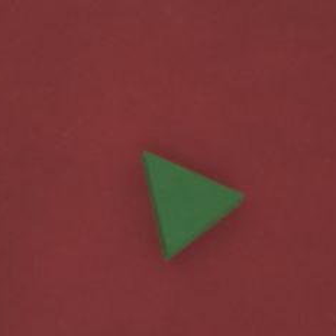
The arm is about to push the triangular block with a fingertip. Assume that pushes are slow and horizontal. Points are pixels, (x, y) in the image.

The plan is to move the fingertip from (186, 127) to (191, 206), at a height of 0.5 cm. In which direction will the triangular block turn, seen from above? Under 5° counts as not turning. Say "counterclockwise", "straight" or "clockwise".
clockwise
